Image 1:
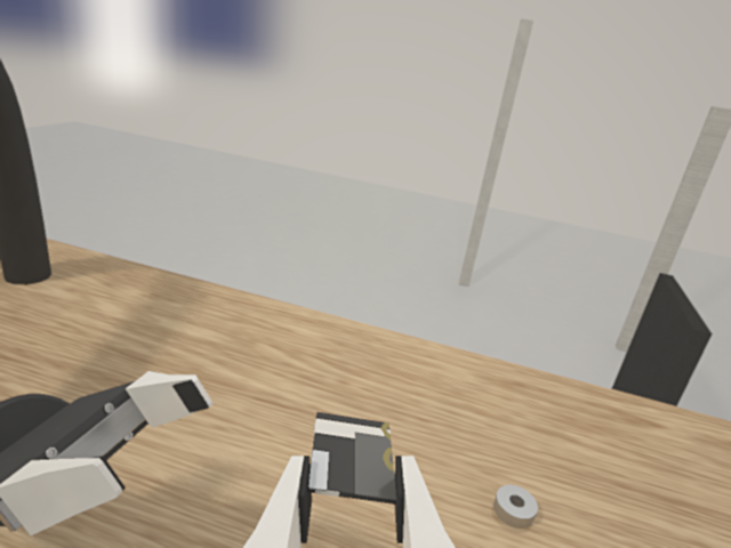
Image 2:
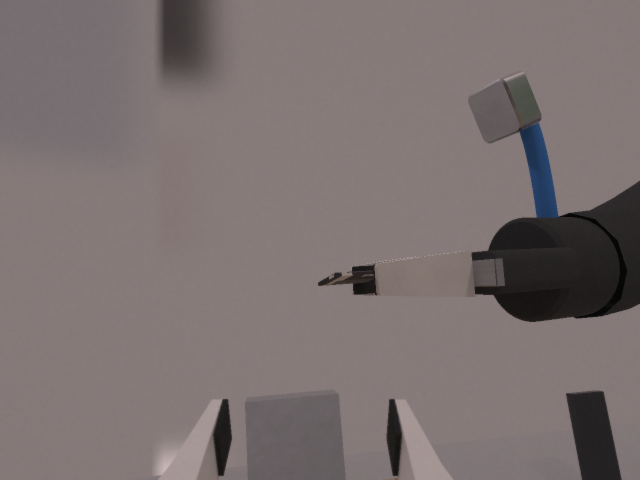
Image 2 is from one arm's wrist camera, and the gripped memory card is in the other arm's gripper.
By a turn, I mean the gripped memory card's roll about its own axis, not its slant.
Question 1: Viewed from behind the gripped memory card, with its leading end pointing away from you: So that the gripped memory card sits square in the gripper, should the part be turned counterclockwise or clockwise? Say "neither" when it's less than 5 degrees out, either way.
counterclockwise

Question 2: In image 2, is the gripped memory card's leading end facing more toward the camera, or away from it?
toward
